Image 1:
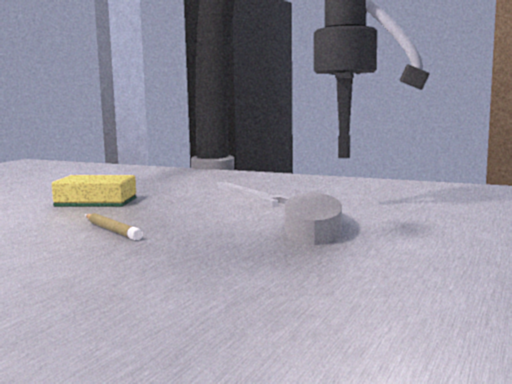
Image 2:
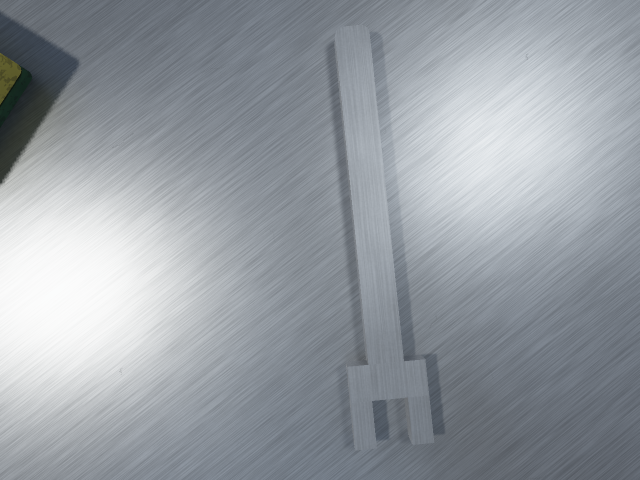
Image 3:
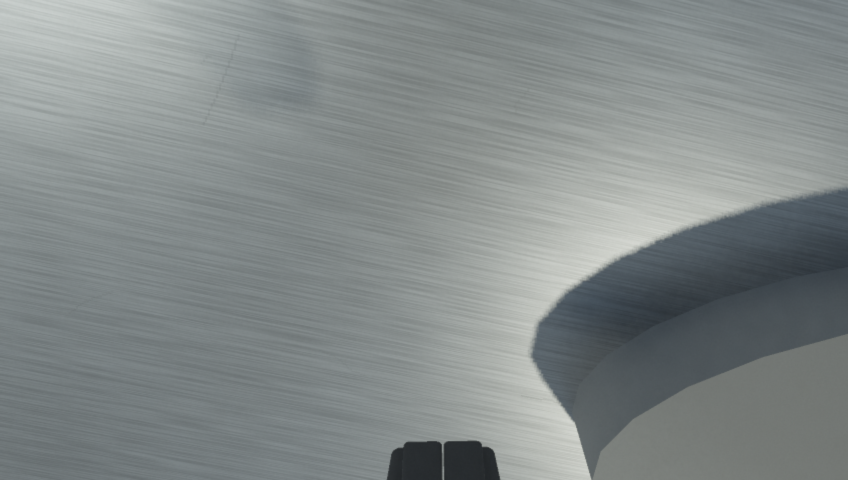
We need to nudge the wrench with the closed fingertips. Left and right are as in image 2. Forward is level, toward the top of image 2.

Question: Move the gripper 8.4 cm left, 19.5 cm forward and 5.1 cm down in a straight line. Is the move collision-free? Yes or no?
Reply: Yes
